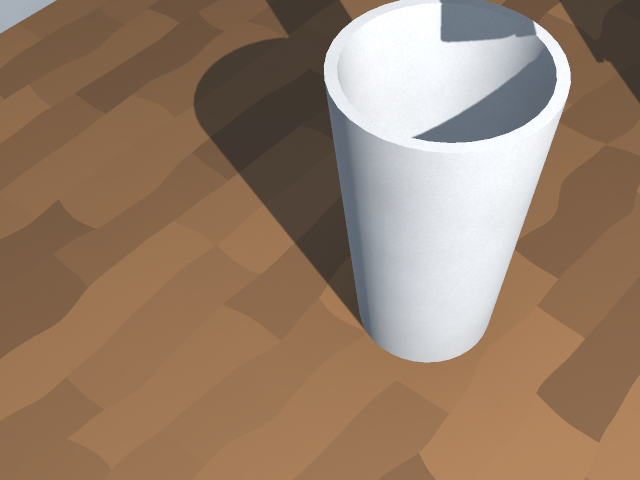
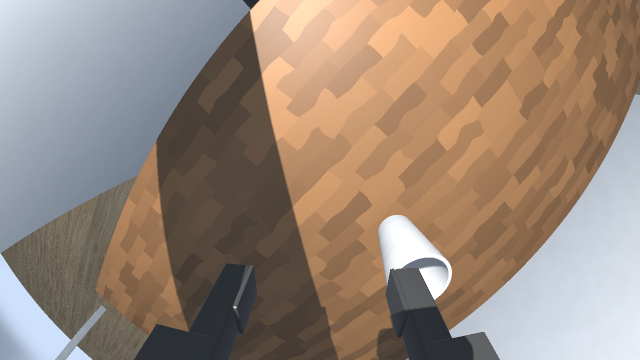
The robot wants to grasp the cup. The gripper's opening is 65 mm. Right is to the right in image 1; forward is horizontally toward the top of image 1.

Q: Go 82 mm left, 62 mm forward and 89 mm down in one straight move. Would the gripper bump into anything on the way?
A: Yes.
